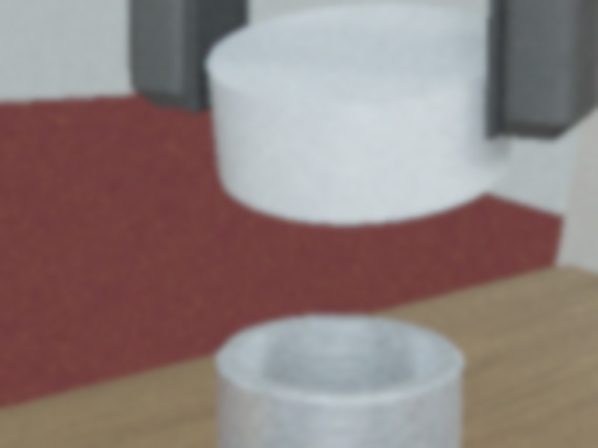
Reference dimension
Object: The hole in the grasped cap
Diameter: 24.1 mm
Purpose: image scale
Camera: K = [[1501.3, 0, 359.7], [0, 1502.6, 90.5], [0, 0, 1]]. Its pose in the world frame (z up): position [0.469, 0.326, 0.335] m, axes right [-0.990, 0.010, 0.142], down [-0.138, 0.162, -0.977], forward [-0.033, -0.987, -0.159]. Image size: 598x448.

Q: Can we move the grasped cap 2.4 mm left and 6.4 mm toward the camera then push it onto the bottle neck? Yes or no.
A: No. Tilt the grasped cap's tail end 4° right and 11° away from the camera, pivoting on its leading end. Then make that move, and guide it straight on.

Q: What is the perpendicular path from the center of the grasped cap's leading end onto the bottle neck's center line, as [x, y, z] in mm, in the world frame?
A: [2.4, 6.4, -0.3]

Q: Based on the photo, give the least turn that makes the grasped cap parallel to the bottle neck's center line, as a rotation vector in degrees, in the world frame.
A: [11, -5, -1]

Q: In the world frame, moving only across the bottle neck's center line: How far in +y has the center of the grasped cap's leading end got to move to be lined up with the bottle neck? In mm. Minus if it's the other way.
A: 6.4
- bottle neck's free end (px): (339, 353)
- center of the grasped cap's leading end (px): (366, 160)
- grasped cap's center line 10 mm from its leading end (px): (360, 64)
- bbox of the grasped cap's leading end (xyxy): [220, 106, 513, 224]
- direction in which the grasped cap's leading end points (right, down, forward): [0.07, 0.93, 0.35]
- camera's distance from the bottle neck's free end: 14.6 cm
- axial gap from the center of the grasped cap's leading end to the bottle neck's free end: 17.5 mm
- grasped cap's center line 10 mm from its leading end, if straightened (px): (367, 59)
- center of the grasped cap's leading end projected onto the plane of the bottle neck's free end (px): (364, 331)
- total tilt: 12°
